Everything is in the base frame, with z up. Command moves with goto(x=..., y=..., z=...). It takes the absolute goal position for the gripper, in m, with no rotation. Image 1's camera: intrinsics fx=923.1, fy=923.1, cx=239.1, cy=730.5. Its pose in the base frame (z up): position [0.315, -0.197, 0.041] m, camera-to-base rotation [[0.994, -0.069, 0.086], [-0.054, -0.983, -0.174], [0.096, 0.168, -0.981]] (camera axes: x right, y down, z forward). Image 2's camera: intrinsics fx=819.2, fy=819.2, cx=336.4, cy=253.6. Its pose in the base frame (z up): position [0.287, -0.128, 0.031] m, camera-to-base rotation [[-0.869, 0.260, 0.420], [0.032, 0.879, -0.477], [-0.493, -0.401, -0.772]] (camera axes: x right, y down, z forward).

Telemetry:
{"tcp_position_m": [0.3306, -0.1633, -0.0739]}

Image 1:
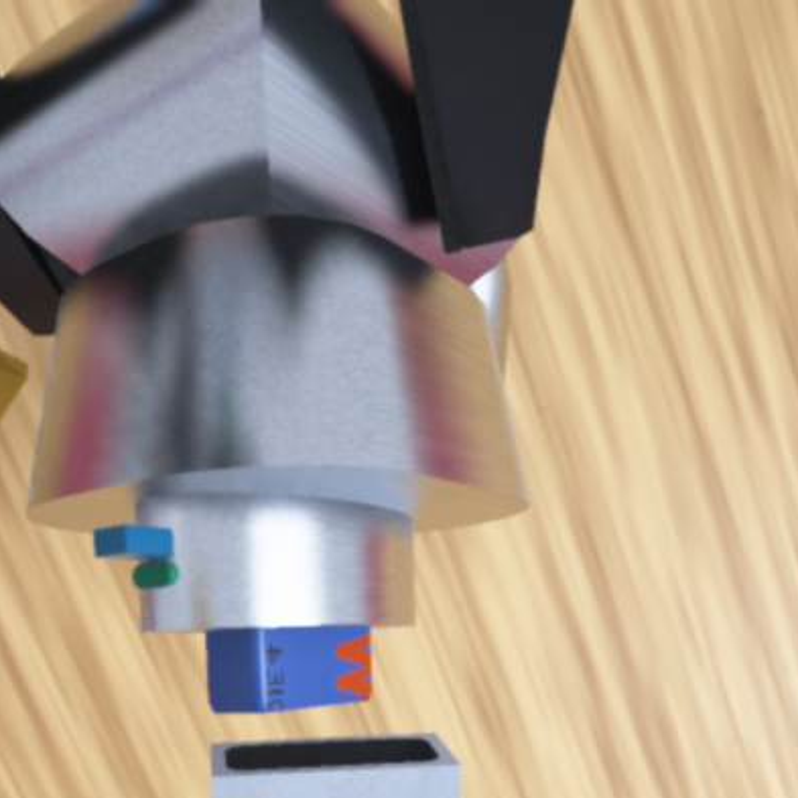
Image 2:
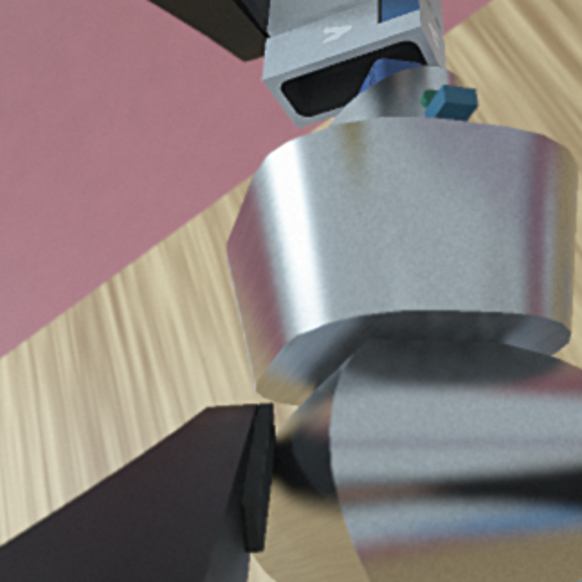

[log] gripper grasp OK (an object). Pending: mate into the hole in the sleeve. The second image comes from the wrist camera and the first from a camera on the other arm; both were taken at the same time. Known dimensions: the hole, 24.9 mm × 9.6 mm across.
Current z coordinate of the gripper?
-0.0739
